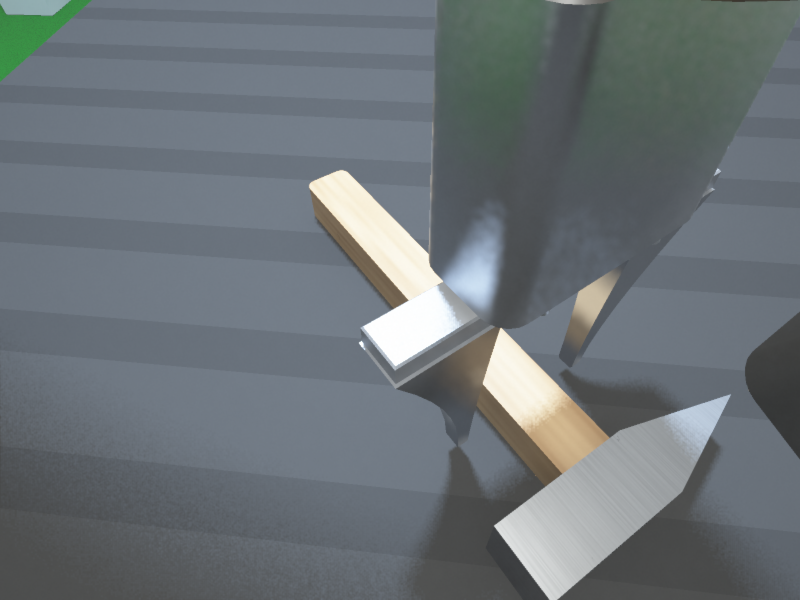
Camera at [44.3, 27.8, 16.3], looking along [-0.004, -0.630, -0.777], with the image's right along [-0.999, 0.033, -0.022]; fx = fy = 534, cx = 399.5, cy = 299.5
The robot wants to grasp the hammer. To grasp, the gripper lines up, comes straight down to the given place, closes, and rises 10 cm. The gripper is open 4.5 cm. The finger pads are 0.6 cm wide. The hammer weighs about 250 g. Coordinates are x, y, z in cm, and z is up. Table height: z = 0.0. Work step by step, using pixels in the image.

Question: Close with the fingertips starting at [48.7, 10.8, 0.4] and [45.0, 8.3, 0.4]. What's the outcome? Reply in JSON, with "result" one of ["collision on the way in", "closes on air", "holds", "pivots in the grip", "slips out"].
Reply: Open fingertips: [293, 228] and [378, 187]
Their height above the table: 0.4 cm
Way in: clear.
The fingers overlap it by 1.1 cm from their tips.
Width at the pads: 1.8 cm
Once gripped, the pads press on it head-on.
Weight: about 250 g
Center of mass: [579, 472], 14.7 cm horizontally from the middle of where it's gripped
That's more twist than the pads can resist.
Answer: {"result": "pivots in the grip"}
